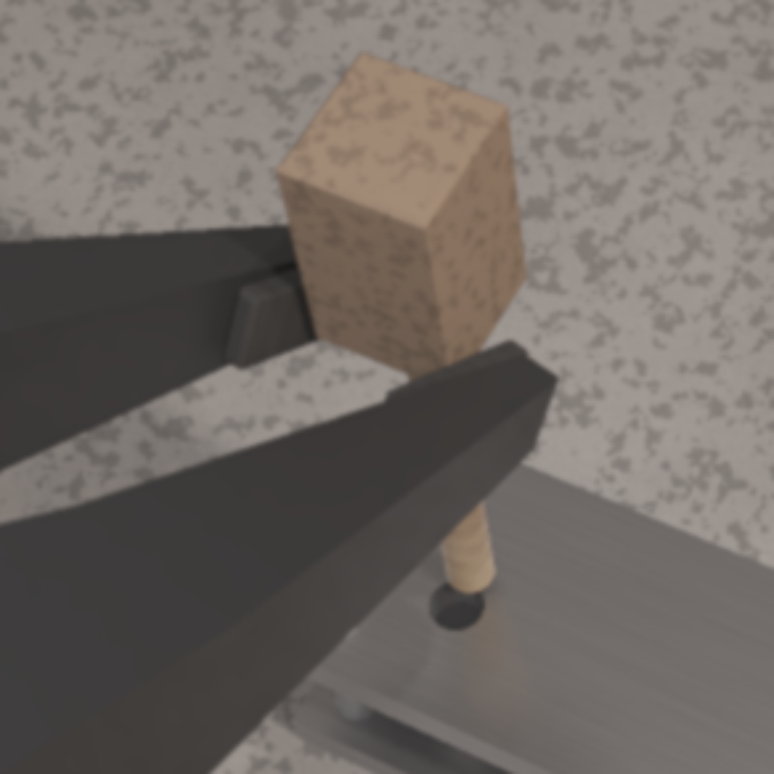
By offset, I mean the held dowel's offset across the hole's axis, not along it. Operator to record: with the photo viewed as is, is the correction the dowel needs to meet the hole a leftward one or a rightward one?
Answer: Leftward
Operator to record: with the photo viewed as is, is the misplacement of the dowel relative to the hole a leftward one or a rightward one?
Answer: Rightward
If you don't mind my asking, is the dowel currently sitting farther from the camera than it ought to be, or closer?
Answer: farther
